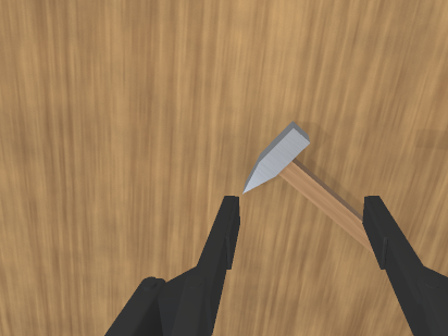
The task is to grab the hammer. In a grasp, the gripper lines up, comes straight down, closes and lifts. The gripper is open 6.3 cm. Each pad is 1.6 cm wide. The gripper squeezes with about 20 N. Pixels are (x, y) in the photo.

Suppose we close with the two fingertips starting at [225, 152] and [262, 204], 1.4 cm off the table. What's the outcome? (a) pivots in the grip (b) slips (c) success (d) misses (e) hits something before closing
c
